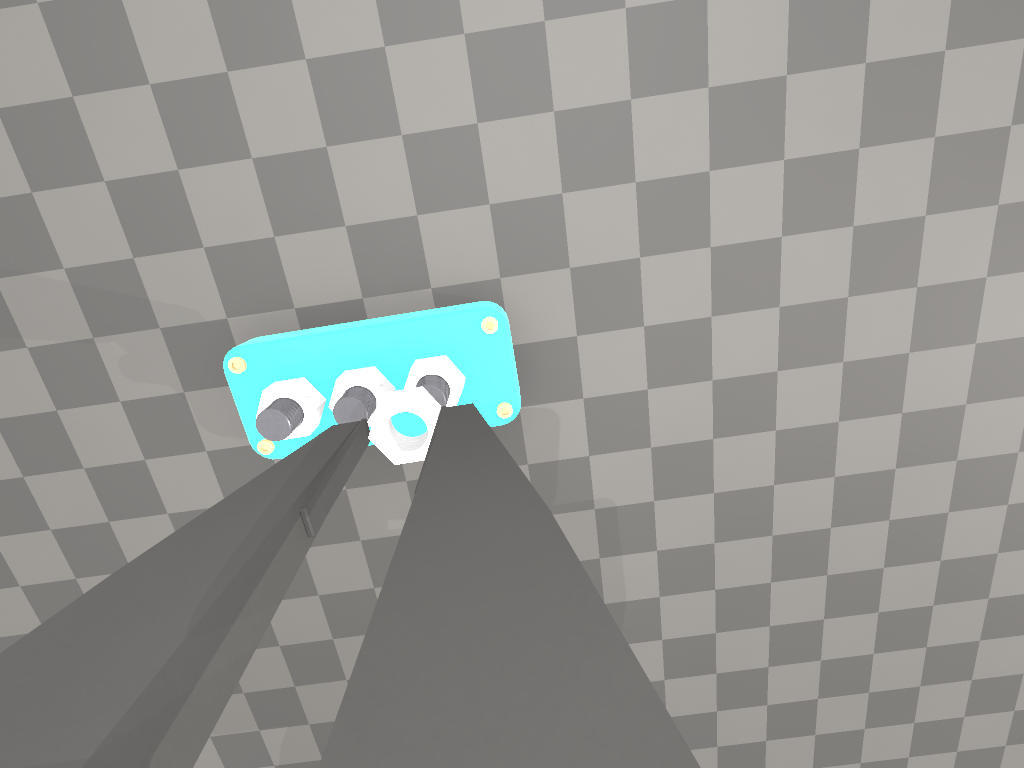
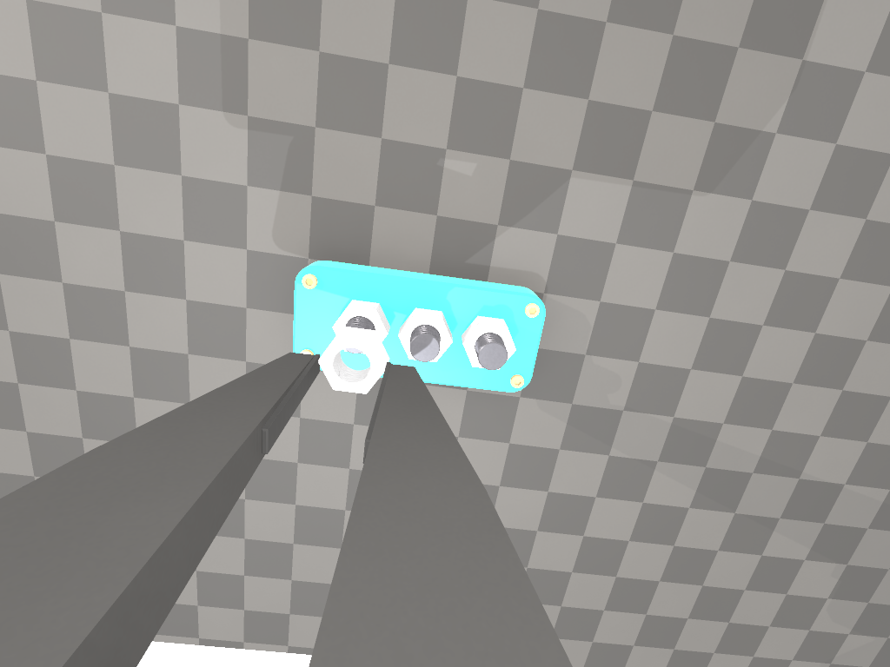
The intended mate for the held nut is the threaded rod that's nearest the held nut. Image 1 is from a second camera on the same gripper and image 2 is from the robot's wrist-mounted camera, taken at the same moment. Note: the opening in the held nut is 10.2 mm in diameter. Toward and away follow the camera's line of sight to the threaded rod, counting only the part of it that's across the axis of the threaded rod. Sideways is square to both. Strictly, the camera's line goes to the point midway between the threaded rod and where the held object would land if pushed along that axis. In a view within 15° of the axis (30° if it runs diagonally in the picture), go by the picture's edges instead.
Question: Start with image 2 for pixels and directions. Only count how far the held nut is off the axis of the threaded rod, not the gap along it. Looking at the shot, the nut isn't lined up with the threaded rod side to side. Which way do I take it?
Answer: Left
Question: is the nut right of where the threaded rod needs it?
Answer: yes
